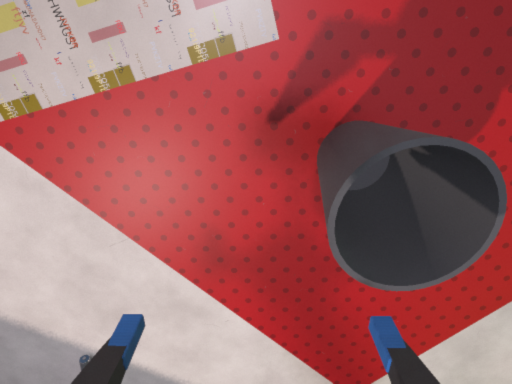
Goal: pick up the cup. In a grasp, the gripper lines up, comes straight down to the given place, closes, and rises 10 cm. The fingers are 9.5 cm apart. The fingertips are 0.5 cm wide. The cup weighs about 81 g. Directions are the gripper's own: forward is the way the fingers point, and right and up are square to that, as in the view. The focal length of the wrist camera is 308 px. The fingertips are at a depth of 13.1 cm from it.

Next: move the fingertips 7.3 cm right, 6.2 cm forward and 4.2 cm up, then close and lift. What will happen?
It's held firmly, and lifts cleanly.

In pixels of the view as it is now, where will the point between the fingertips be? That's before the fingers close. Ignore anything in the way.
[389, 177]

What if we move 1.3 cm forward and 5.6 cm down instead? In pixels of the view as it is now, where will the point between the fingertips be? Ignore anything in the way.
[256, 379]

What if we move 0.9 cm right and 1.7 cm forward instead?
[276, 293]

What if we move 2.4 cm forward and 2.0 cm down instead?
[256, 312]

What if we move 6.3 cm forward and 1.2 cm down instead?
[257, 255]

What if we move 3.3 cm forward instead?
[257, 271]

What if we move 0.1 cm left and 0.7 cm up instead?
[253, 308]
